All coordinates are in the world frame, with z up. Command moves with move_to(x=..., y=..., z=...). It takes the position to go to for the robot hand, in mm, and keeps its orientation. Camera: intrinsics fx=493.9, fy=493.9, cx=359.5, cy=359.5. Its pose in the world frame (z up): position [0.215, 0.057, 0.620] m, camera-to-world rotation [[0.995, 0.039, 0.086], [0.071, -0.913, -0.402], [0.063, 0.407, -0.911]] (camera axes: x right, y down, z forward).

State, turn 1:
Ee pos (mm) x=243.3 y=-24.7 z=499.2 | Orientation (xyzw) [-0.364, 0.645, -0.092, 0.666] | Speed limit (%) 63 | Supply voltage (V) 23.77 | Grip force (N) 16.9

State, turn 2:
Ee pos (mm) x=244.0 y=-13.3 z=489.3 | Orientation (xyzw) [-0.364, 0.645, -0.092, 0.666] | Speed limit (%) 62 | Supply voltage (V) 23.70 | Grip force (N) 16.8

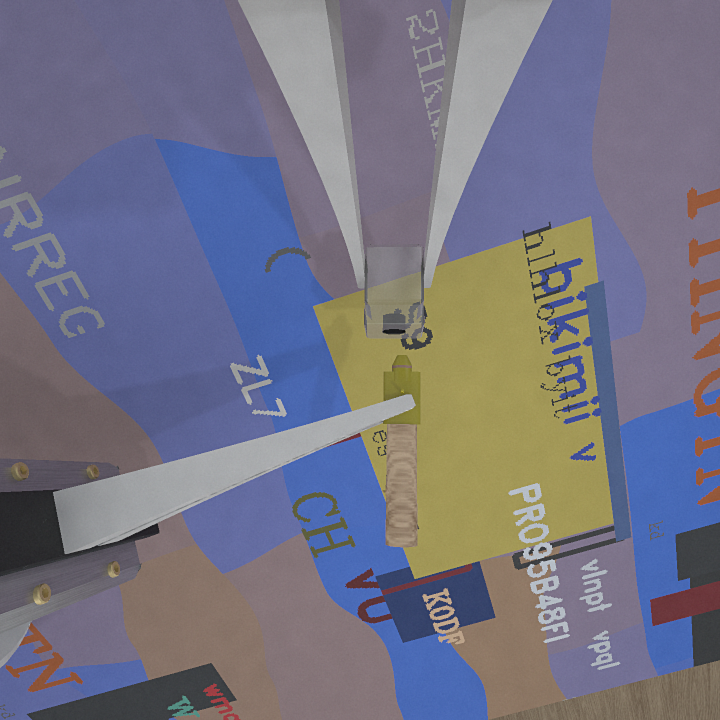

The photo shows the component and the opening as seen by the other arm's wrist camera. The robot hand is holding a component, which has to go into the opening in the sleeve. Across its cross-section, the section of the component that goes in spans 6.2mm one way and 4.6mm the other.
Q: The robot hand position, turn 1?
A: x=243.3 y=-24.7 z=499.2
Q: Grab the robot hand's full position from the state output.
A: x=244.0 y=-13.3 z=489.3
